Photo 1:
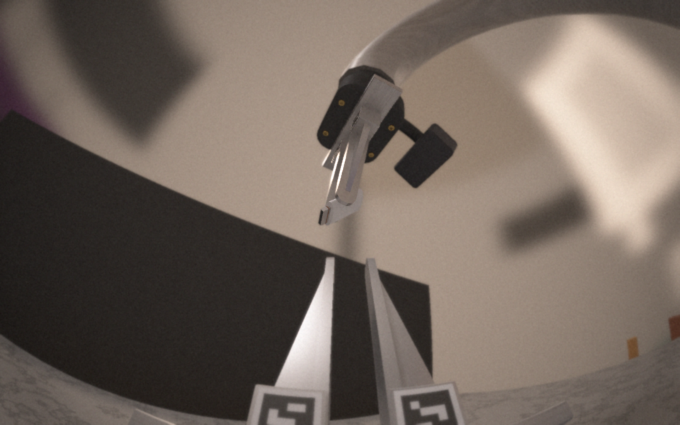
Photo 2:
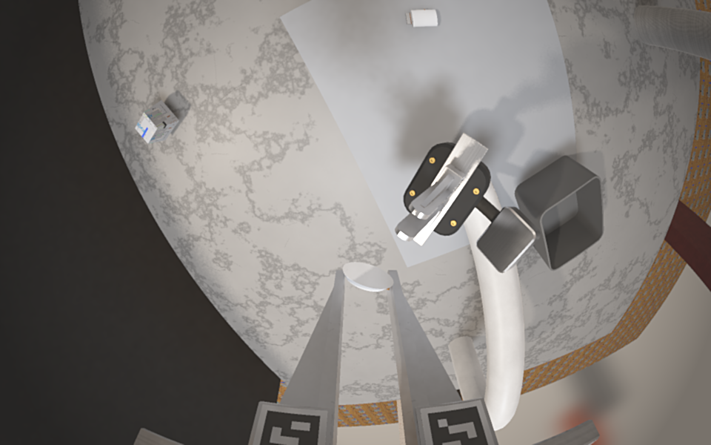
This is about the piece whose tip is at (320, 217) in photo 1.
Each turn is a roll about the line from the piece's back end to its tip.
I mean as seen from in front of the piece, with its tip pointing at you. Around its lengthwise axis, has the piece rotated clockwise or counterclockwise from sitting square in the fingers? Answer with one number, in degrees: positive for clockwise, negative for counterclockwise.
-18.7
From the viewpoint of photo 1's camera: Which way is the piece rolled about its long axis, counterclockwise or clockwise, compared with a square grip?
counterclockwise
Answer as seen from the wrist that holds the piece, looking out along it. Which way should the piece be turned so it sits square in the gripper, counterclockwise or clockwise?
counterclockwise
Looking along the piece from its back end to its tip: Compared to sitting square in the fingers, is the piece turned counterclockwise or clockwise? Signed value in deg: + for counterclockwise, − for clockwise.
-18.7
